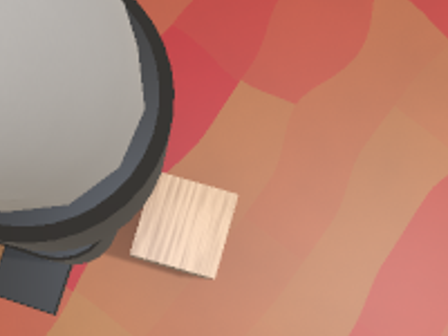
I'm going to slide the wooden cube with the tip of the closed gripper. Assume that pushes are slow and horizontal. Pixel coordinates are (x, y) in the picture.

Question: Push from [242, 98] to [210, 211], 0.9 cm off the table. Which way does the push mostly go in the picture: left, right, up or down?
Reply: down

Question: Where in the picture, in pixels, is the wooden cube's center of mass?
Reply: [182, 227]

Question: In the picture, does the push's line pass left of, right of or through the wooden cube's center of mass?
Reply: Right of it

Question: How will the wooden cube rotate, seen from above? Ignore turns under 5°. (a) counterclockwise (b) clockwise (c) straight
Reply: b
